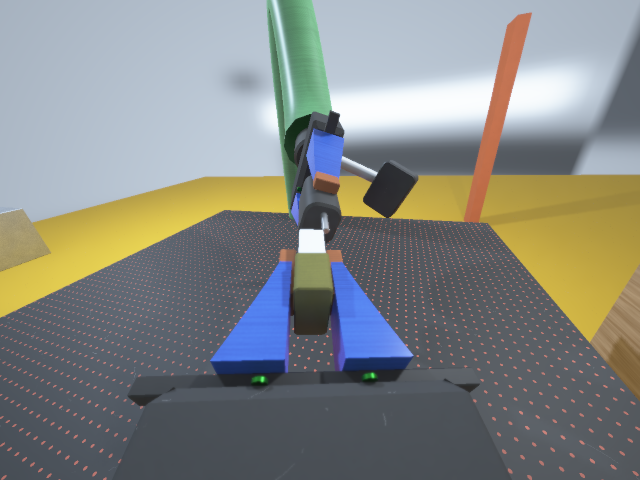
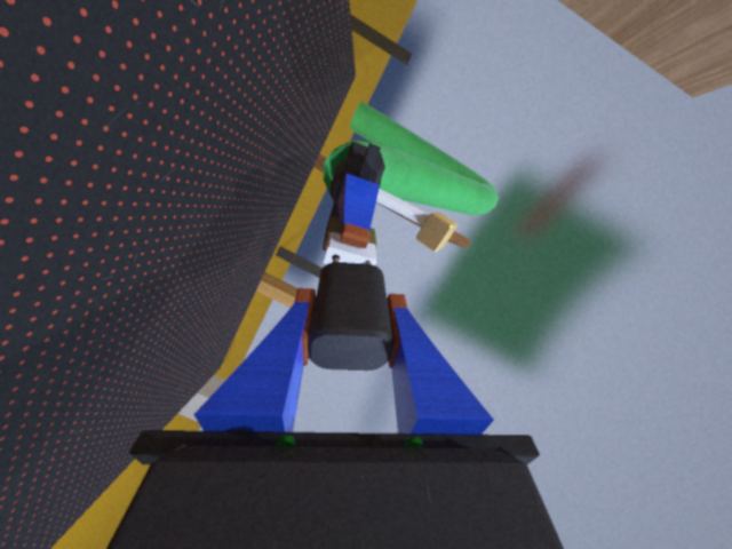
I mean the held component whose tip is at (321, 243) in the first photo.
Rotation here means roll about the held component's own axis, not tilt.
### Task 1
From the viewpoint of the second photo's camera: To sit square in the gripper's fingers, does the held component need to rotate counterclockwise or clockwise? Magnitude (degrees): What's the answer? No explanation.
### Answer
0°

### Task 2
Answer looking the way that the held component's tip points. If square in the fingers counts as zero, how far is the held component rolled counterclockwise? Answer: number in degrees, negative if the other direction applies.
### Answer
0

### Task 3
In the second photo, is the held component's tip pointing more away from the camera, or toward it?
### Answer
away
